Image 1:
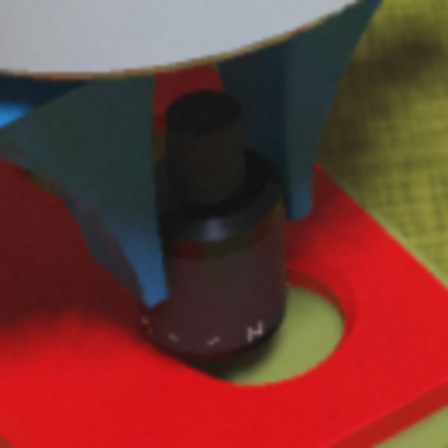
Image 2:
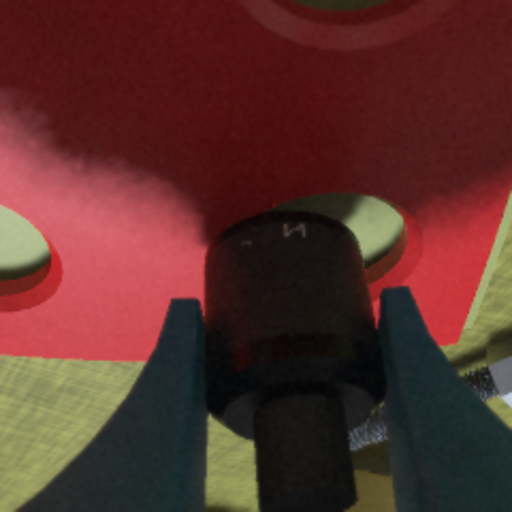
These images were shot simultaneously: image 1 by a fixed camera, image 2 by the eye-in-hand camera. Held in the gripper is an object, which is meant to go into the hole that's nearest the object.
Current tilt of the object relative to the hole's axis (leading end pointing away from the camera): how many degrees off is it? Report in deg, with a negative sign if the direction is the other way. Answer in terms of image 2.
0.0
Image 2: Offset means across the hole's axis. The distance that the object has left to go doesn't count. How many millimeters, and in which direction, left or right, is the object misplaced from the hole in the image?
5.8 mm, left
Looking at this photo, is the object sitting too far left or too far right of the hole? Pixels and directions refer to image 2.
It's sitting too far left.
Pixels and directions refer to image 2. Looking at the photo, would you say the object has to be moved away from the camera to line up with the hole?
Yes
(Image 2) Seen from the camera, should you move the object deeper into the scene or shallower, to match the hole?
Deeper
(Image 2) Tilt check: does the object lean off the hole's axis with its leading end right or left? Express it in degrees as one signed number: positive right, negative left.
0.0
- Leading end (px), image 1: [214, 320]
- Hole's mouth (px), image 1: [261, 313]
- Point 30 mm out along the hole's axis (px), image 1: [253, 153]
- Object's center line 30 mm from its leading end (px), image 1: [205, 159]
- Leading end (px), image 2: [281, 250]
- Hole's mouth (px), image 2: [324, 260]
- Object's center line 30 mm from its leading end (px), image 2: [301, 442]
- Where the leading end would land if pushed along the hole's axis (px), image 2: [281, 250]
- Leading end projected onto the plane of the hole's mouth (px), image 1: [214, 321]
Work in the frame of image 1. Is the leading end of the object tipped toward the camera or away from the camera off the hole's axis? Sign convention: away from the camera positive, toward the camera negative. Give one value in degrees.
0.0
